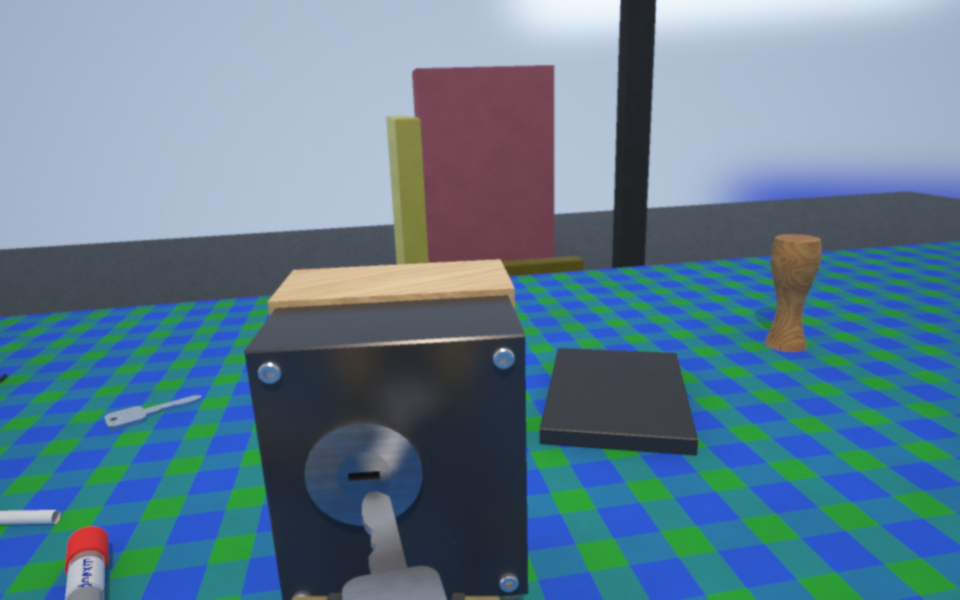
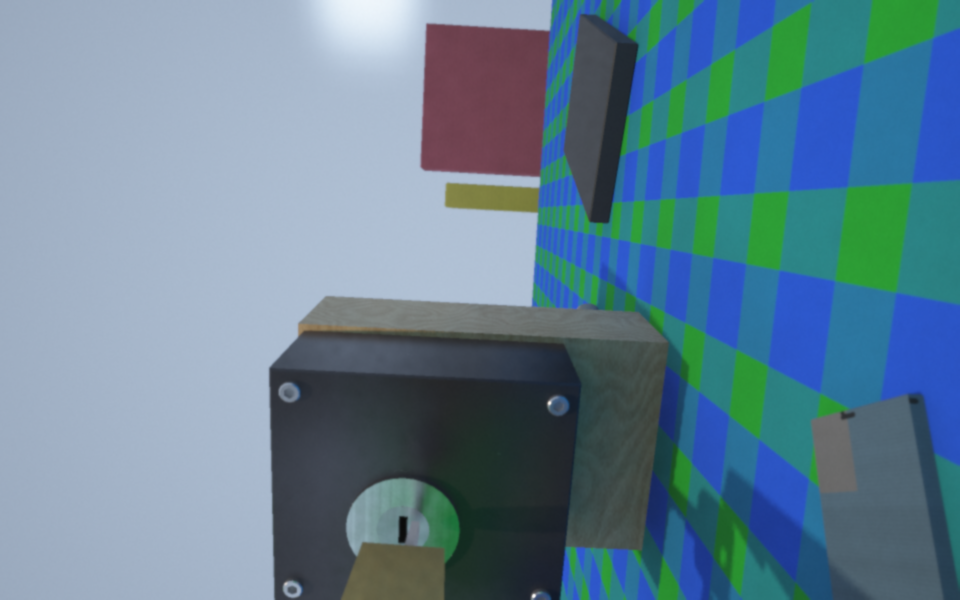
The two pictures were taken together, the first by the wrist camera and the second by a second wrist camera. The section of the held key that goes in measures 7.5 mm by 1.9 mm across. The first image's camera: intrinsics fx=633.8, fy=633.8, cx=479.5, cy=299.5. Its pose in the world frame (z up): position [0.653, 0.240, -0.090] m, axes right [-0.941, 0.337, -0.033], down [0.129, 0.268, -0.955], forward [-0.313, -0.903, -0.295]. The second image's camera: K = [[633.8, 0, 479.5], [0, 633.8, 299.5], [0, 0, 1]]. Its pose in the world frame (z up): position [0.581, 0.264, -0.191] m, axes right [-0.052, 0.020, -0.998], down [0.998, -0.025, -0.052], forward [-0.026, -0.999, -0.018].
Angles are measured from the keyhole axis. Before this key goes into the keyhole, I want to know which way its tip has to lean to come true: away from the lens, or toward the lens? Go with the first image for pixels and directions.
Toward the lens
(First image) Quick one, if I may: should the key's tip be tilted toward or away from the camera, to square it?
Toward
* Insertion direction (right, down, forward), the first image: [-0.08, -0.29, 0.95]
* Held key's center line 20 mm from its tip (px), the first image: (382, 545)
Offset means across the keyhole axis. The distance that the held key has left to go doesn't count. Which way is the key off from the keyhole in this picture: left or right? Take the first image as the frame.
right
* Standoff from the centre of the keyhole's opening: 4 mm
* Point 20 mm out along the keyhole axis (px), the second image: (392, 581)
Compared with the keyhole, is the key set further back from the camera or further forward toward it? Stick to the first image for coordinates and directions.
Further back
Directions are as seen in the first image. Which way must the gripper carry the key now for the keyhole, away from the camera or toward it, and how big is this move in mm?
Toward the camera, 3 mm.
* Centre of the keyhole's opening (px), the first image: (364, 475)
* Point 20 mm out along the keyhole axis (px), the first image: (355, 526)
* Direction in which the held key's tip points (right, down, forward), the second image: [0.01, -0.05, 1.00]
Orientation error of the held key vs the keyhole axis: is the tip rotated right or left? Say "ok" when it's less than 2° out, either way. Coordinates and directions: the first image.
Left
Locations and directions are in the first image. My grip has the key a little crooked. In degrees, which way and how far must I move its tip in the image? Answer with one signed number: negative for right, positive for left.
-10.2°
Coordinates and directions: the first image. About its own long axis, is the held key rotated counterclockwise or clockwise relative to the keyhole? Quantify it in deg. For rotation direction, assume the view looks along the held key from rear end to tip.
2.3° clockwise
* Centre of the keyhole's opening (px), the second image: (402, 529)
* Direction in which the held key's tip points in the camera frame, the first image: [-0.27, -0.25, 0.93]
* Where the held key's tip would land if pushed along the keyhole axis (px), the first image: (373, 487)
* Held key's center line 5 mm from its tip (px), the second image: (413, 539)
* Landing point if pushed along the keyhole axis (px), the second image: (416, 523)
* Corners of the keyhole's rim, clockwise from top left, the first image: (347, 472), (379, 470), (380, 478), (348, 481)
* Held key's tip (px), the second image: (415, 531)
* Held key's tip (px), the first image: (372, 495)
